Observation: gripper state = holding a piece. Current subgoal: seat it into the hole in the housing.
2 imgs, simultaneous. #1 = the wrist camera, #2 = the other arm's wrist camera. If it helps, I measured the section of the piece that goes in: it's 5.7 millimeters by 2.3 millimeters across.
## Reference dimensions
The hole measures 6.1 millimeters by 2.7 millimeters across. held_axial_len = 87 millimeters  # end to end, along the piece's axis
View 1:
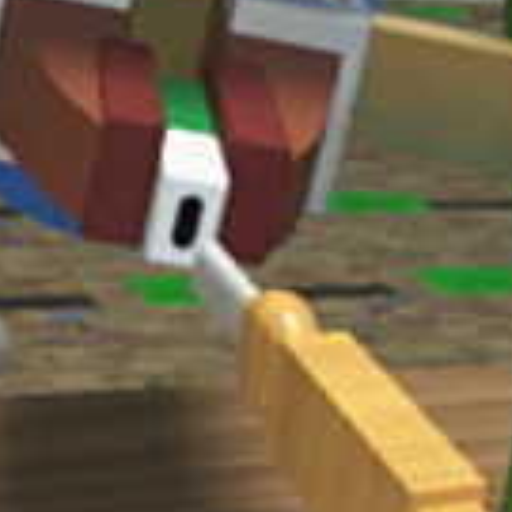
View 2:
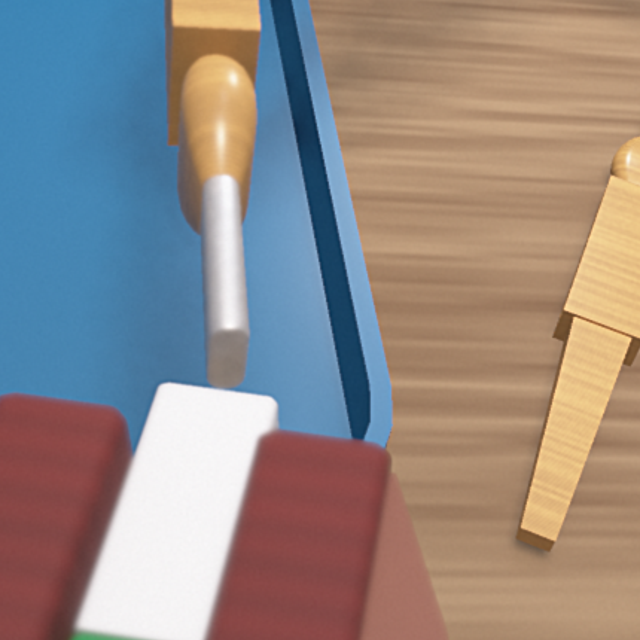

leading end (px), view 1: x=204, y=266
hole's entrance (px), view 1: x=187, y=222
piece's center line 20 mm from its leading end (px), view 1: x=279, y=358
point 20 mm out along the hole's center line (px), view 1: x=202, y=297
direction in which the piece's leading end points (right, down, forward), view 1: [-0.53, -0.36, 0.76]
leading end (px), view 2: x=227, y=358
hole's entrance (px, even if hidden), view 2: x=223, y=441
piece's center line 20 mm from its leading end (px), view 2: x=215, y=144
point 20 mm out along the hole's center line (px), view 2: x=295, y=194
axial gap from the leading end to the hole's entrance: 7.1 mm
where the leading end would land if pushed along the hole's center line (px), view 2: x=197, y=456
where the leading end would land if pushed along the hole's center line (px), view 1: x=199, y=241

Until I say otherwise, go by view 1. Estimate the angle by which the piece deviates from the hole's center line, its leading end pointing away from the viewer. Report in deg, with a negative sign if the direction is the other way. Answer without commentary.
-8

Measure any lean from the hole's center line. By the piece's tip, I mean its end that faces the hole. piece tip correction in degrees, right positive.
14

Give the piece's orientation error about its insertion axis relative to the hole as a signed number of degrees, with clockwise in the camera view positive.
-7°

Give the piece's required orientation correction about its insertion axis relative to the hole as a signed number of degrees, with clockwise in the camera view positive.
7°

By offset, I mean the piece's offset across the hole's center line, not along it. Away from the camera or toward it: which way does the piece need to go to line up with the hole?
toward

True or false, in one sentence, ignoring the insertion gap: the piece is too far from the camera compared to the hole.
True, it is too far from the camera.

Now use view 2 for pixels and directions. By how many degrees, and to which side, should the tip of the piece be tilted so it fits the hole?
15° to the left

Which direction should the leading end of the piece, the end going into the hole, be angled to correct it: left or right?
left

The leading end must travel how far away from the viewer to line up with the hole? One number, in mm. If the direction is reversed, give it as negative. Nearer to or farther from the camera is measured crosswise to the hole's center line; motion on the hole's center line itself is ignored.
-2.1

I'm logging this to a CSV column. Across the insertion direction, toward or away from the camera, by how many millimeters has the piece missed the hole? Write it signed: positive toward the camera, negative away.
-2.1
